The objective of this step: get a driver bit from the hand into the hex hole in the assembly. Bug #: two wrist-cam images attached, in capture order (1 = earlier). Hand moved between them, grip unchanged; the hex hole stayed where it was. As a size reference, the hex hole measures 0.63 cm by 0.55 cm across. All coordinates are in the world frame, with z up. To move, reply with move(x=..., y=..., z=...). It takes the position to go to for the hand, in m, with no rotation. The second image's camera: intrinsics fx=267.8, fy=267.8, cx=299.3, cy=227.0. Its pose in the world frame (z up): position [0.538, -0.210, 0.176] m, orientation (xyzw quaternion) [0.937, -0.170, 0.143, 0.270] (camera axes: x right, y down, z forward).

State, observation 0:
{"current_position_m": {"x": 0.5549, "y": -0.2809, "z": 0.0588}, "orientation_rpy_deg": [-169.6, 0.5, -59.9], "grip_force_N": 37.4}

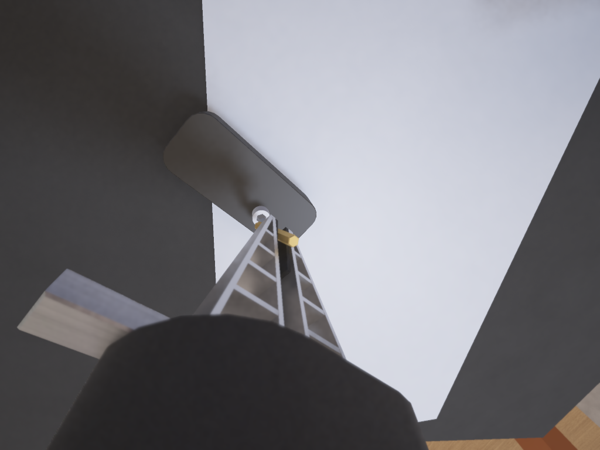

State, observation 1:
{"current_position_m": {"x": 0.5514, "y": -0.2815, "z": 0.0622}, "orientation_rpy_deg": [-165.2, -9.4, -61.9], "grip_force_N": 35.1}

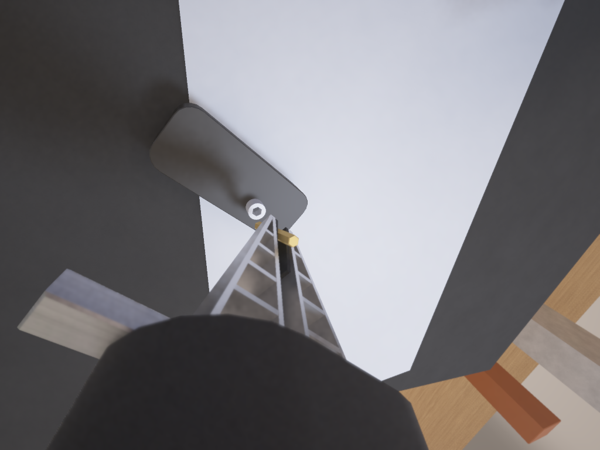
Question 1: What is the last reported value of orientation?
[-165.2, -9.4, -61.9]
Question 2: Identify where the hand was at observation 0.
{"x": 0.5549, "y": -0.2809, "z": 0.0588}
